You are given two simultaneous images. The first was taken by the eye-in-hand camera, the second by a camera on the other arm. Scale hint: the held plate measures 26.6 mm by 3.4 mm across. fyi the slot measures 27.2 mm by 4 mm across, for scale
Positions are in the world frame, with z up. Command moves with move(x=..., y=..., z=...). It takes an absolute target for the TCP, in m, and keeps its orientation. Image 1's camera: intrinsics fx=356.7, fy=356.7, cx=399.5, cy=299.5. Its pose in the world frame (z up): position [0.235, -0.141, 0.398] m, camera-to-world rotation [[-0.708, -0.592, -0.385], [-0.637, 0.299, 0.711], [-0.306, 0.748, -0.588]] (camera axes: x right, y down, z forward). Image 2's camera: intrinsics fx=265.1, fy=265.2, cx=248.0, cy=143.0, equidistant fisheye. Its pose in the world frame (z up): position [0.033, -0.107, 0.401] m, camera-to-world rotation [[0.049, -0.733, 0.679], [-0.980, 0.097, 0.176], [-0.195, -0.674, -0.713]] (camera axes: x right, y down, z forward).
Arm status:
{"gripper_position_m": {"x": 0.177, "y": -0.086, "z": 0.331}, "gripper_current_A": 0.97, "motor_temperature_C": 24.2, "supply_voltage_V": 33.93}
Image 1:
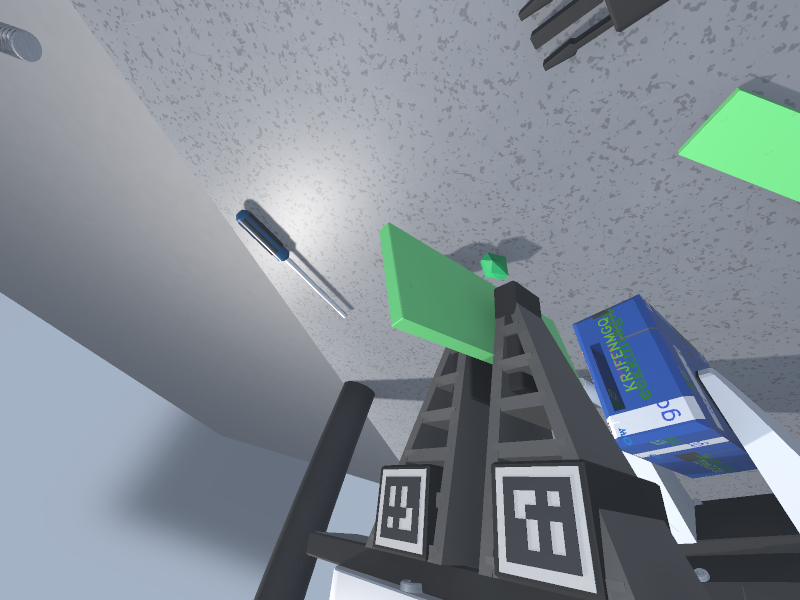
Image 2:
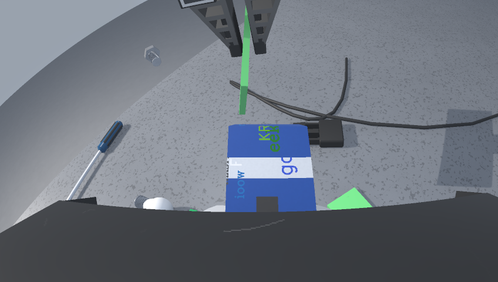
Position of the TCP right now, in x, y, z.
{"x": 0.177, "y": -0.086, "z": 0.331}

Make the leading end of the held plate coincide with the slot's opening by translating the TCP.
move(x=0.150, y=-0.088, z=0.323)
